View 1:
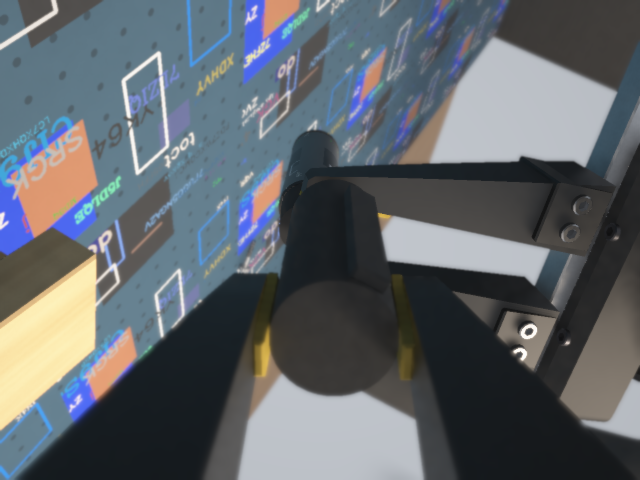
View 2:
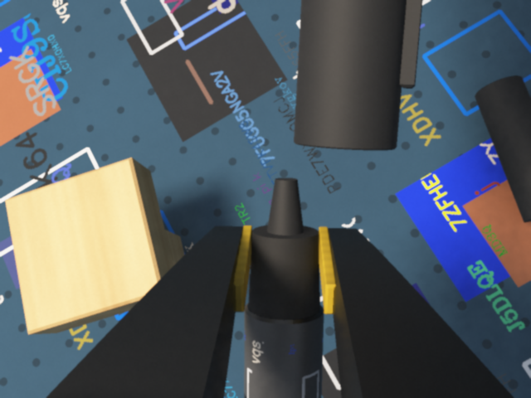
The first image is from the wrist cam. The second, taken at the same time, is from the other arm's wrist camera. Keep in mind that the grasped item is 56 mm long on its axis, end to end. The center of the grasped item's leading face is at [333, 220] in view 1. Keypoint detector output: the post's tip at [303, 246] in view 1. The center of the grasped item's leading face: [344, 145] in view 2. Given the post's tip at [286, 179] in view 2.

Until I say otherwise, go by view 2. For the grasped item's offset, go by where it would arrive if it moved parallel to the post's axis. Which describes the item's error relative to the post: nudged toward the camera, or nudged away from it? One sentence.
It's nudged toward the camera.
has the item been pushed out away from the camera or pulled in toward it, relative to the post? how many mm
pulled in toward the camera, 4.3 mm
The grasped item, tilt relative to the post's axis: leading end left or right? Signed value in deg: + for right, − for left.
-2
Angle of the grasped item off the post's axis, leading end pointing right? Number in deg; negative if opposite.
-2
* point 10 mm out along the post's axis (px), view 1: [300, 262]
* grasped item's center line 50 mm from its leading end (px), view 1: [334, 321]
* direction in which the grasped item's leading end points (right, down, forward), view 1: [0.02, -0.35, 0.94]
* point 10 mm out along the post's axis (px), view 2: [287, 129]
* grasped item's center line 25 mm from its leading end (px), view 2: [353, 9]
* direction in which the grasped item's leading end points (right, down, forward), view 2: [-0.05, 0.98, 0.17]
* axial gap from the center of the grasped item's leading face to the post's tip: 7.2 mm
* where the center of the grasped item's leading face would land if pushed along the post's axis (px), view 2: [343, 183]
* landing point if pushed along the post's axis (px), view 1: [334, 209]
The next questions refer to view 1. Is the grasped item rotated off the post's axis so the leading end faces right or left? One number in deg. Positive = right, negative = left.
0
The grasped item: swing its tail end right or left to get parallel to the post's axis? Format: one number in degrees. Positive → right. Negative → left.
0
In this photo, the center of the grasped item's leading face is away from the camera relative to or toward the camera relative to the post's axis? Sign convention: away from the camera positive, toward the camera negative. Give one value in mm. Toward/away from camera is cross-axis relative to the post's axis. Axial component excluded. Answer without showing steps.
-10.0
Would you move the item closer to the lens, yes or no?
No
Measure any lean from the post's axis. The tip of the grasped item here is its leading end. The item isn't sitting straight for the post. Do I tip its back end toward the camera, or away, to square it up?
Away
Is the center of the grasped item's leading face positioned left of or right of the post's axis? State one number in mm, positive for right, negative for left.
6.7
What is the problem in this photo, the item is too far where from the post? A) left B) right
B
